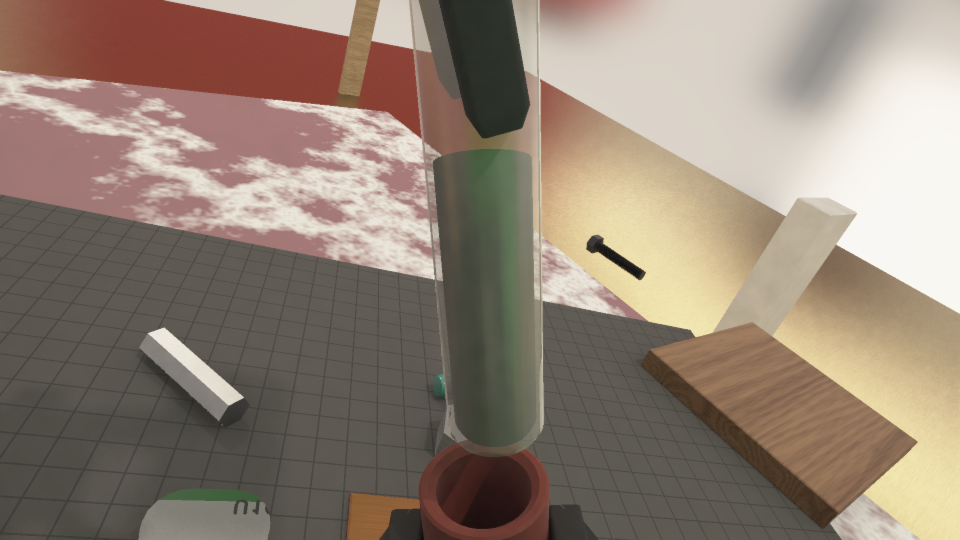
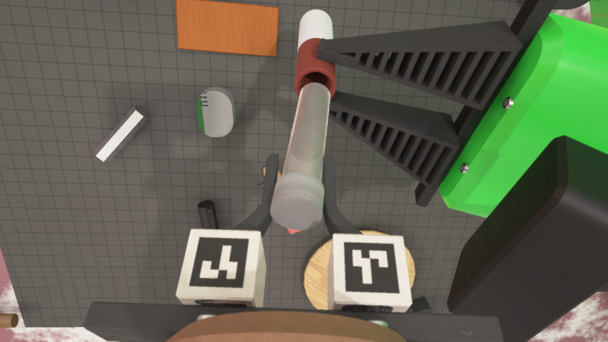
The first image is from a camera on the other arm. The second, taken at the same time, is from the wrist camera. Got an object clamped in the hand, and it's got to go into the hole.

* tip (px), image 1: [496, 427]
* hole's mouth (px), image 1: [483, 482]
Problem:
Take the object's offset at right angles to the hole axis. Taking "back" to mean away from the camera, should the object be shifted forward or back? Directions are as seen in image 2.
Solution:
back
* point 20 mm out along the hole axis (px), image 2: [315, 114]
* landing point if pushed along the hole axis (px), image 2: [315, 82]
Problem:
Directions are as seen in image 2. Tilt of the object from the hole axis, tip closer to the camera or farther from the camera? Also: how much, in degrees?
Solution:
farther, 0.3°
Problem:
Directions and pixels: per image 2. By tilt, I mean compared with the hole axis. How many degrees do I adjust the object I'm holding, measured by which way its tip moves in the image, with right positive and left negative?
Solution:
-4.7°
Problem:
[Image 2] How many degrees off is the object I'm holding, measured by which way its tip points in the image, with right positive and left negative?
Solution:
4.7°
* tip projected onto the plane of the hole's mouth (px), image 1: [497, 479]
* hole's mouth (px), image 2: [315, 87]
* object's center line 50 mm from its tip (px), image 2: [300, 184]
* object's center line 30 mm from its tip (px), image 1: [484, 198]
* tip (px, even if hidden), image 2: [315, 94]
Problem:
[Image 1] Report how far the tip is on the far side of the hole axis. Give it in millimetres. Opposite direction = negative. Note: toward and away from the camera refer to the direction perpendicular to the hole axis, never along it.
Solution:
0
